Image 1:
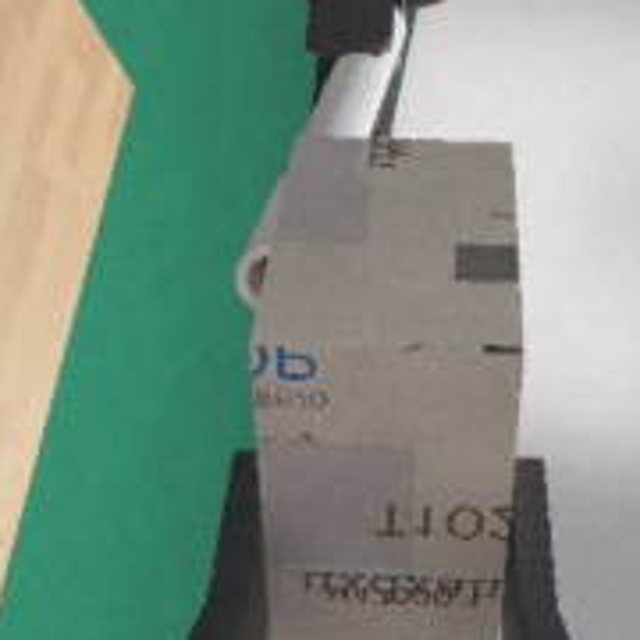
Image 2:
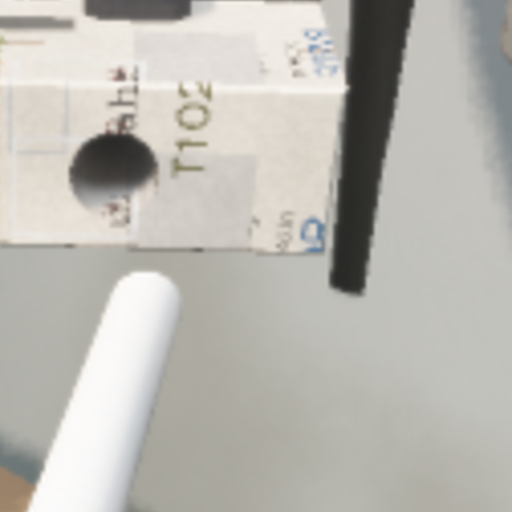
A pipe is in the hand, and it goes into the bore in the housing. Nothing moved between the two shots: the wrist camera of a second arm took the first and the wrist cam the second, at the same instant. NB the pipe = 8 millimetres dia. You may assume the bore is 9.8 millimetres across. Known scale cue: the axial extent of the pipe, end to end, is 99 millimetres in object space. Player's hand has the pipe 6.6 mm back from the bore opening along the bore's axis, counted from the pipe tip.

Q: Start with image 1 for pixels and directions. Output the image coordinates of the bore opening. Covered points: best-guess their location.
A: (393, 358)

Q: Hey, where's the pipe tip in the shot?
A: (275, 281)

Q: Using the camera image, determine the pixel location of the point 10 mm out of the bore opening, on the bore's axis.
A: (397, 300)

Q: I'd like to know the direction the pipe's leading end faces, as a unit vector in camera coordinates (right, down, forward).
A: [-0.10, 0.52, -0.85]

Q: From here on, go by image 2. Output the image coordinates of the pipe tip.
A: (146, 306)

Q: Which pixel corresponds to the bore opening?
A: (114, 175)

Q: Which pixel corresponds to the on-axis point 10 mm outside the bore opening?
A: (113, 212)

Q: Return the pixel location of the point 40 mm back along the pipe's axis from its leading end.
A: (87, 481)

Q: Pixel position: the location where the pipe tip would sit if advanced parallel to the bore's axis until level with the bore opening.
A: (145, 280)

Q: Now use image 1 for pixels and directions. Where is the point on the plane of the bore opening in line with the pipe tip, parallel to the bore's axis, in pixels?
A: (267, 318)

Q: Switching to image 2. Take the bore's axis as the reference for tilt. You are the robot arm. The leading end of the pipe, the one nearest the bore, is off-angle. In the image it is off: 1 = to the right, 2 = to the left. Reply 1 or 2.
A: 1

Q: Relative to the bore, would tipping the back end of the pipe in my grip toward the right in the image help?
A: Yes

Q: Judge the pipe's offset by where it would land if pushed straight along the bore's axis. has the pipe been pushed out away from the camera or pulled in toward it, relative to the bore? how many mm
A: pushed out away from the camera, 12.3 mm

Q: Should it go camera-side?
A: Yes.

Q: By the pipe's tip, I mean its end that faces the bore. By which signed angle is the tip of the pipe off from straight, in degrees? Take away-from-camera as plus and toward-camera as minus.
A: +4°

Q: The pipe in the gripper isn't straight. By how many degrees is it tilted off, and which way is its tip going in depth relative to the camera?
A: 4°, tip away from the camera

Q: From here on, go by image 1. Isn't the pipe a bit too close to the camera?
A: Yes
